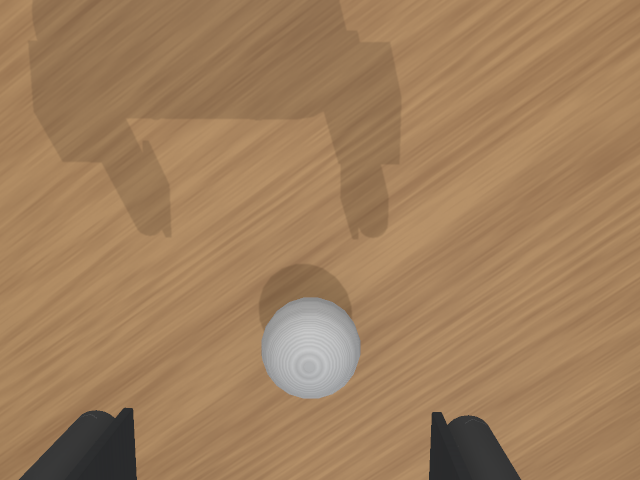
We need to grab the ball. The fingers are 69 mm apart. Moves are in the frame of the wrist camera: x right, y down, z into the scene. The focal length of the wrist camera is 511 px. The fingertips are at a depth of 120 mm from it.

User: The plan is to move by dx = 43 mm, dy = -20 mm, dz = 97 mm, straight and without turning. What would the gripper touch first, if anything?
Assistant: The ball

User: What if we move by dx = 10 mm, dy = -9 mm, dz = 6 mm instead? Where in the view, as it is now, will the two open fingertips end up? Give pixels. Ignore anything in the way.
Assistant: (186, 401) and (466, 405)

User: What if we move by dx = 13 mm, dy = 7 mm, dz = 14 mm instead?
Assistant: (203, 453) and (467, 457)

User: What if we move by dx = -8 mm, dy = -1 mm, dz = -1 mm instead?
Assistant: (100, 446) and (396, 450)
